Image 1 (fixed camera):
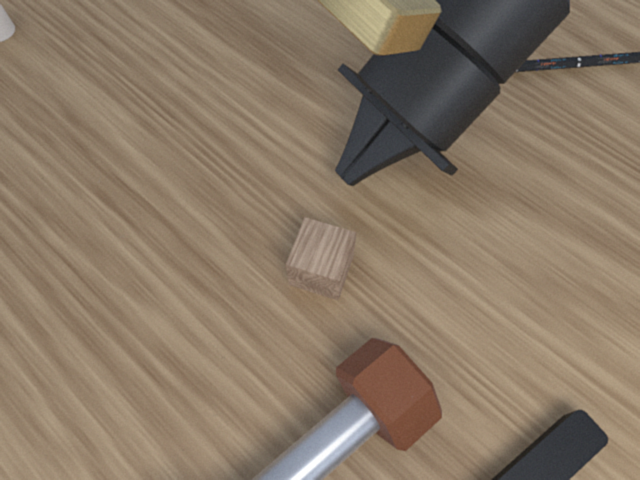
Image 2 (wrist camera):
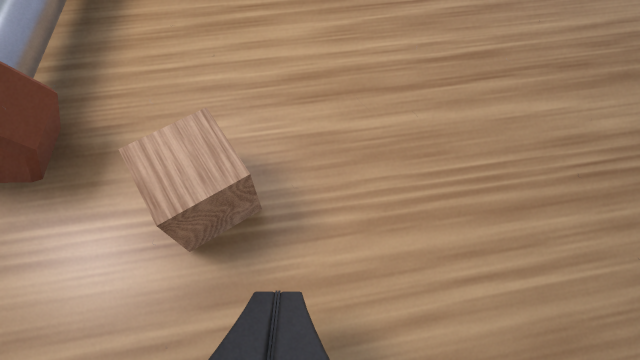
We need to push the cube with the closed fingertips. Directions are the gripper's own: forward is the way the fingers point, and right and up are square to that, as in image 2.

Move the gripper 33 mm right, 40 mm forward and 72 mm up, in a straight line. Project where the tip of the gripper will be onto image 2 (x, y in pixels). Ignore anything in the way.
[380, 47]

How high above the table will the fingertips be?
60 mm

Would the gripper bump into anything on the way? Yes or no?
No
